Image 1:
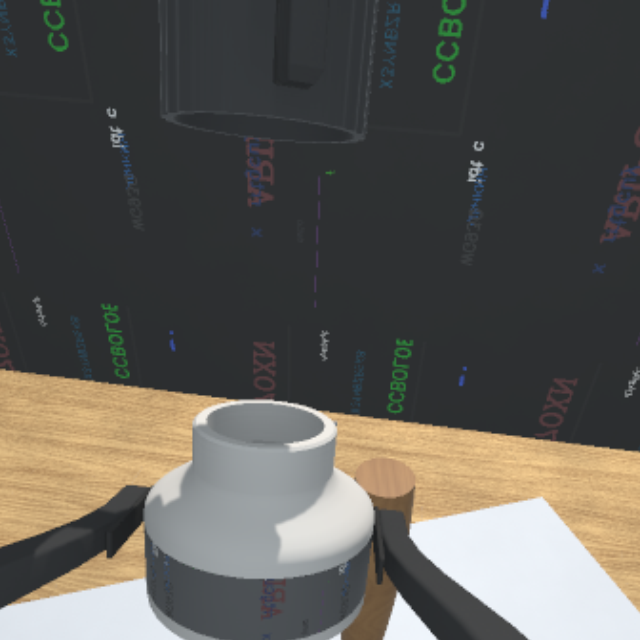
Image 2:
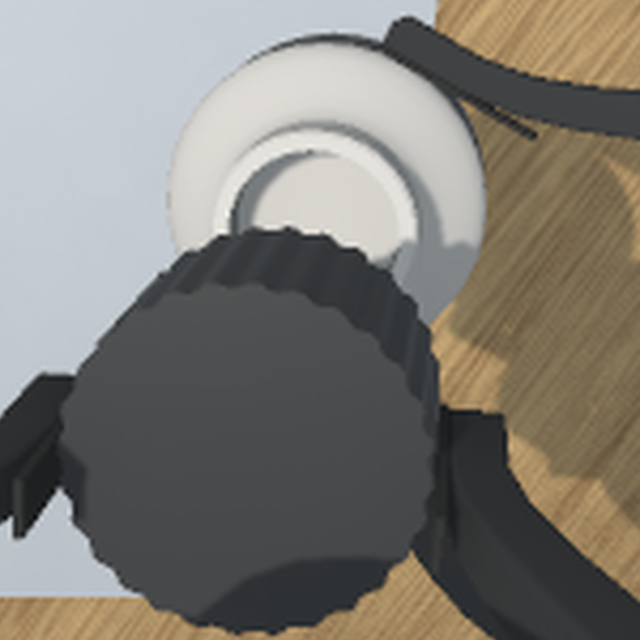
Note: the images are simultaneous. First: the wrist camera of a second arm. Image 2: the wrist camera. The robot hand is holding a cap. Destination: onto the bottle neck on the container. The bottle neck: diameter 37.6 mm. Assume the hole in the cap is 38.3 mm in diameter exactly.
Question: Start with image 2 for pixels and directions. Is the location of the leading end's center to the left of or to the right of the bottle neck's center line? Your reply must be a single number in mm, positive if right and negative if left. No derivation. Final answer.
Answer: 2.3
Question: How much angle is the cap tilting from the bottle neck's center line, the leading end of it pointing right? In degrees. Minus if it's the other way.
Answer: 1
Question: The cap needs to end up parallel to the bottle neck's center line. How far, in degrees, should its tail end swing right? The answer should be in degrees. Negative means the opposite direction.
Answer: 1
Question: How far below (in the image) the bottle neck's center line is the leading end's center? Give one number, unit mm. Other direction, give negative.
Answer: 4.2
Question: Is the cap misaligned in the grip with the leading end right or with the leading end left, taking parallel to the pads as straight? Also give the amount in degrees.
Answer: Right, 1°
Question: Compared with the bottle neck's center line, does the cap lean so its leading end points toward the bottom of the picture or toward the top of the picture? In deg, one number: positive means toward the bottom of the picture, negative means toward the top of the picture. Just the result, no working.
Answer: 0
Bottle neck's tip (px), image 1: x=266, y=421
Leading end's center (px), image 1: x=265, y=129
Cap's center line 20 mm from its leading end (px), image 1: x=269, y=15
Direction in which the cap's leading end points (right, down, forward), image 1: [-0.08, 0.92, 0.38]
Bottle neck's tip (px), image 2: x=313, y=235
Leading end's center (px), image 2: x=280, y=383
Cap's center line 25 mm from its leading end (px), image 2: x=248, y=456
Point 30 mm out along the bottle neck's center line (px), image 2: x=294, y=279
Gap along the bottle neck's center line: 67.1 mm
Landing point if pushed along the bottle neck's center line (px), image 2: x=327, y=258
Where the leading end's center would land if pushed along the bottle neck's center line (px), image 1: x=254, y=426
